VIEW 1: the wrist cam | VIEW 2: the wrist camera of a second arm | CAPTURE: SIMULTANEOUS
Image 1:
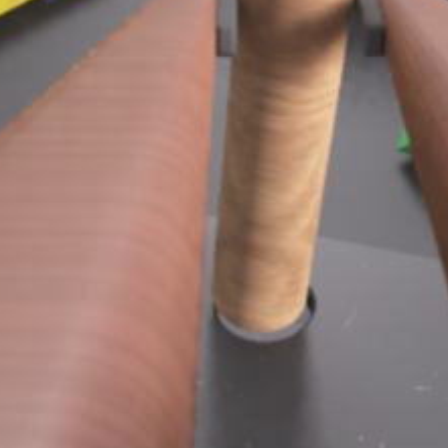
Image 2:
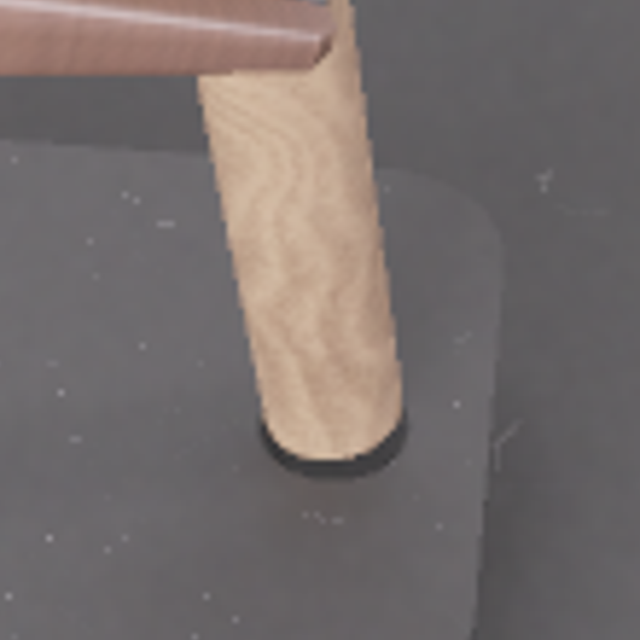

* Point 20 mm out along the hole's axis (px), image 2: (335,284)
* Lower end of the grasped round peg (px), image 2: (333,405)
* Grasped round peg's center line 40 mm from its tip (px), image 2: (286,126)
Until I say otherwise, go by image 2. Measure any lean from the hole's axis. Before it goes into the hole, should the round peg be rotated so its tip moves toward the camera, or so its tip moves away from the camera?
It should be rotated so its tip moves toward the camera.
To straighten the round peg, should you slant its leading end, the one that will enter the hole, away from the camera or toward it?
toward
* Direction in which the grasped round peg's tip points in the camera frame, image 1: [-0.07, 0.76, 0.65]
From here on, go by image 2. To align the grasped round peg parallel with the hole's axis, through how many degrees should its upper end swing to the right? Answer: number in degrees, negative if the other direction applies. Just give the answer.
7
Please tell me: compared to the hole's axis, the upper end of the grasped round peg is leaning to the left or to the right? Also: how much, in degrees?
Left, 7°
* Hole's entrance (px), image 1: (264,302)
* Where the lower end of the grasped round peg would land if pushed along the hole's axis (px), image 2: (332,420)
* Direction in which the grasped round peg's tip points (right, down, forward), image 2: [0.10, 0.54, 0.84]
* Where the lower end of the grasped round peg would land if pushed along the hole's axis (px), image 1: (258,302)
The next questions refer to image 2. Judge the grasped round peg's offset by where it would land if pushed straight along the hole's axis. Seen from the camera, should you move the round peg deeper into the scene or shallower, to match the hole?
Shallower
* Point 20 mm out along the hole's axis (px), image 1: (265,205)
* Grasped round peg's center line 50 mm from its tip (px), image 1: (286,59)
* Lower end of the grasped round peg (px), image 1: (258,292)
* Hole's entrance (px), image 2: (333,426)
